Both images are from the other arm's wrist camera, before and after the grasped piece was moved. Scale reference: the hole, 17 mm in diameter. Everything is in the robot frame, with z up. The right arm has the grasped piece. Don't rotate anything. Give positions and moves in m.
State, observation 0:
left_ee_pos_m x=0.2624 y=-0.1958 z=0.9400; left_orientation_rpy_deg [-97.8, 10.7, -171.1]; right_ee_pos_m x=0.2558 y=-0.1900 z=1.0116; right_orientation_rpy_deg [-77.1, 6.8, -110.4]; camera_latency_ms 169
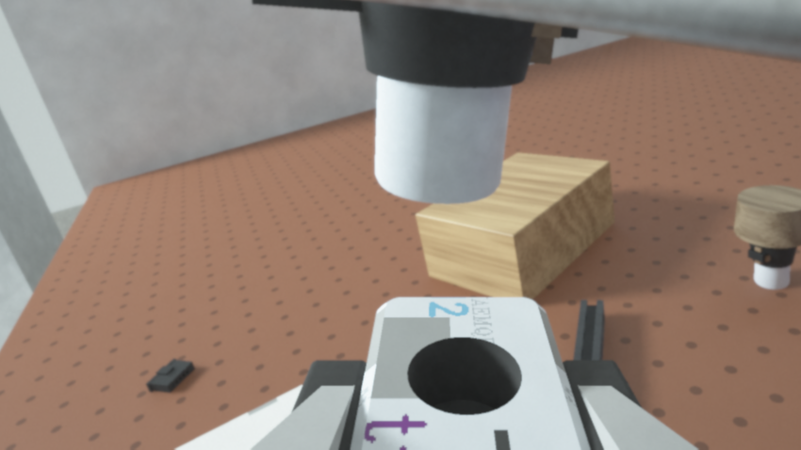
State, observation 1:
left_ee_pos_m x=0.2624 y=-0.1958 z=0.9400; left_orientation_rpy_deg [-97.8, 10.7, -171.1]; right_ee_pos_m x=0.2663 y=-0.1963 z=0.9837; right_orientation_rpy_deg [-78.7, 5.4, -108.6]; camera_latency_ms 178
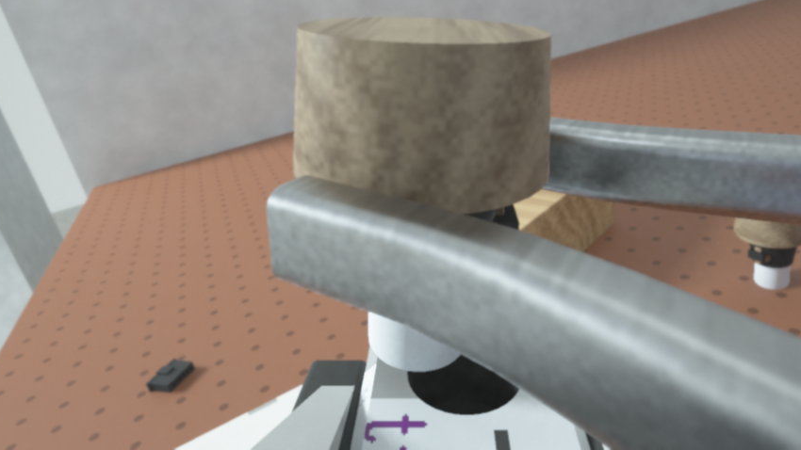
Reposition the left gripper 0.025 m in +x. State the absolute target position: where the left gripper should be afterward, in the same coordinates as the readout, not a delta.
x=0.2874 y=-0.1958 z=0.9400
